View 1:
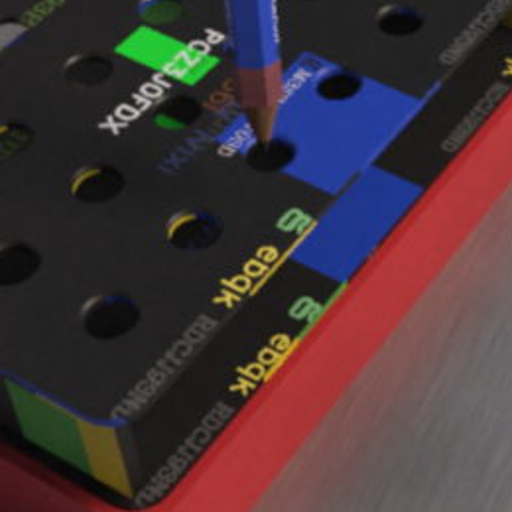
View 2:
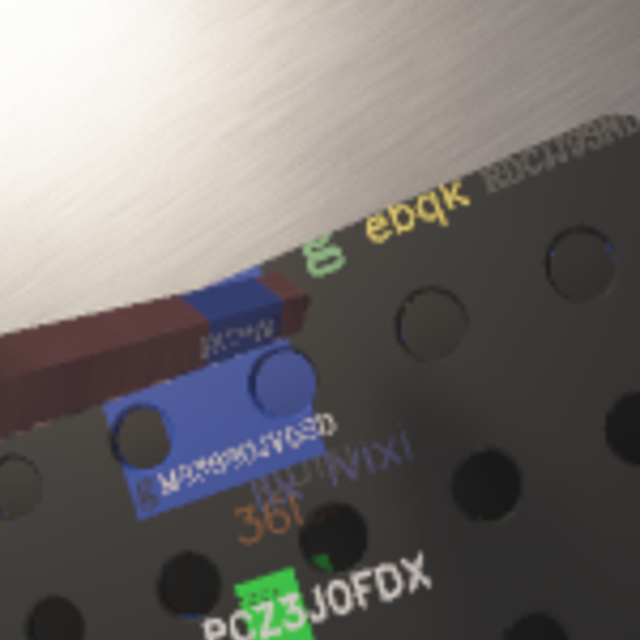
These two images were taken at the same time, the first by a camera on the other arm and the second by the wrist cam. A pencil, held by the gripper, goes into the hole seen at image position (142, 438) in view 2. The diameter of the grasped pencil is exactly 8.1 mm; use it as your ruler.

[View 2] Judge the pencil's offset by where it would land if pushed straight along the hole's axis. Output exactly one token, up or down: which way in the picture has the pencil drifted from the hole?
up
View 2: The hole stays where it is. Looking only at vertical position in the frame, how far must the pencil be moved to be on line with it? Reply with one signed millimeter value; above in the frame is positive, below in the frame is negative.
-22.1 mm
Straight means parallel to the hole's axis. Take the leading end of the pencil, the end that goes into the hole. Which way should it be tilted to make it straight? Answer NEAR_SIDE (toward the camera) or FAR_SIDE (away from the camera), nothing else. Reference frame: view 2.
FAR_SIDE
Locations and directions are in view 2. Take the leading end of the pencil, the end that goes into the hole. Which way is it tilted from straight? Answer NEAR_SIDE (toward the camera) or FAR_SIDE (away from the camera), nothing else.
NEAR_SIDE
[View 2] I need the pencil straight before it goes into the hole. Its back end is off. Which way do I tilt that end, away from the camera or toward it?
Toward the camera.
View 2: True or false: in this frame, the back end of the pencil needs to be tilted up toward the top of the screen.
True
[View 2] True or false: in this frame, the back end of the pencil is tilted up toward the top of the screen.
False
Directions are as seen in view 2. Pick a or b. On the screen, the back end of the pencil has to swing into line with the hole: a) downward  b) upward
b
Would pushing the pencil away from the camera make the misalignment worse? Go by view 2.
No
